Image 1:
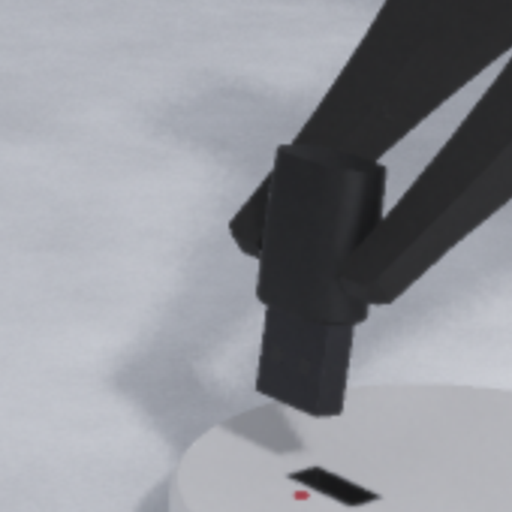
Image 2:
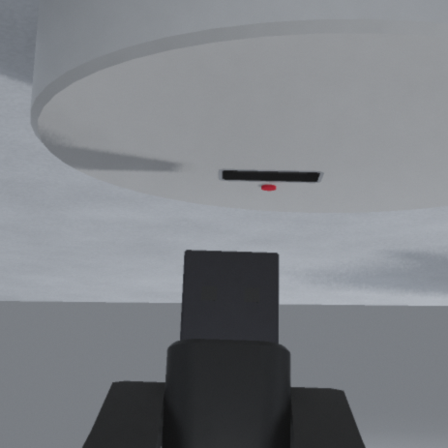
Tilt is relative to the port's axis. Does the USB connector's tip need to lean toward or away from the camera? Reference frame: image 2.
It needs to lean toward the camera.
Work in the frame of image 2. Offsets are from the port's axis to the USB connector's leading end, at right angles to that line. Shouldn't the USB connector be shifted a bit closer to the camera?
Yes
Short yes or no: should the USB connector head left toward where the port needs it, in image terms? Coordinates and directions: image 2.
No
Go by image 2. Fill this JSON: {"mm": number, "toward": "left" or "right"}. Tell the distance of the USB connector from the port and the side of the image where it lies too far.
{"mm": 4.8, "toward": "left"}
